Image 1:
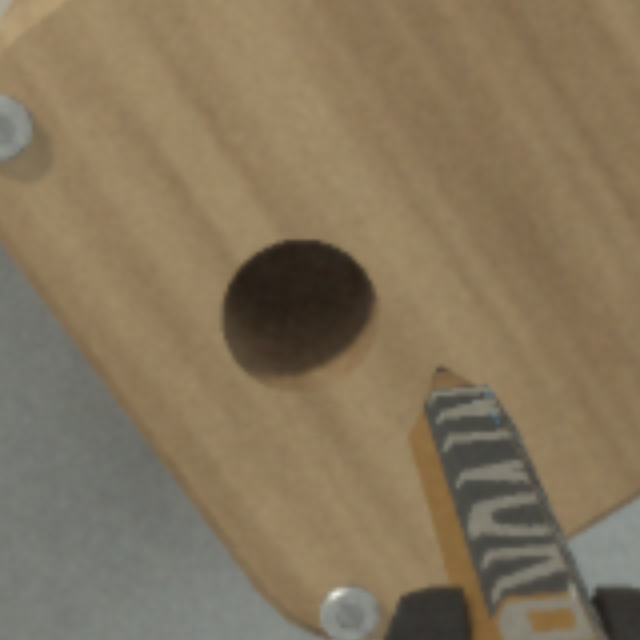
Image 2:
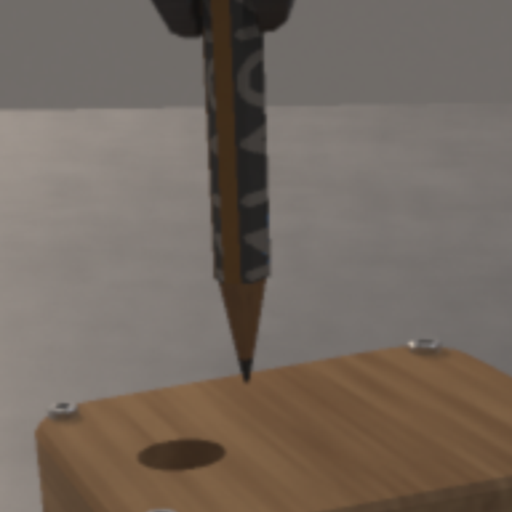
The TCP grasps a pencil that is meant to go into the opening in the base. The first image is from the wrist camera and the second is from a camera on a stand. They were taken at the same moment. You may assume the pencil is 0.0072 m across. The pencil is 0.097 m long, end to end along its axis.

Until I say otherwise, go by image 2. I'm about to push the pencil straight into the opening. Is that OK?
No. Move the pencil 0.009 m left and 0.004 m to the far side. Then slide it straight in.
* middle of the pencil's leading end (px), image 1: [440, 371]
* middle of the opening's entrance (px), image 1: [300, 317]
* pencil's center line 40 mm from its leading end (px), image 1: [515, 580]
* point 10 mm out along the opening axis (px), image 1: [306, 353]
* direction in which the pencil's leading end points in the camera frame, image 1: [0.02, -0.42, 0.91]
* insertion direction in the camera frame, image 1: [0.02, -0.42, 0.91]
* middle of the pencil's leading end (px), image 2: [246, 382]
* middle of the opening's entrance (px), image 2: [181, 454]
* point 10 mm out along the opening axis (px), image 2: [177, 384]
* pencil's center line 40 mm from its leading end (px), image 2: [233, 63]
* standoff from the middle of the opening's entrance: 0.011 m
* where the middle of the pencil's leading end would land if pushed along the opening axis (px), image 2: [249, 459]
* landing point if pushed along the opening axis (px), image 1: [426, 330]
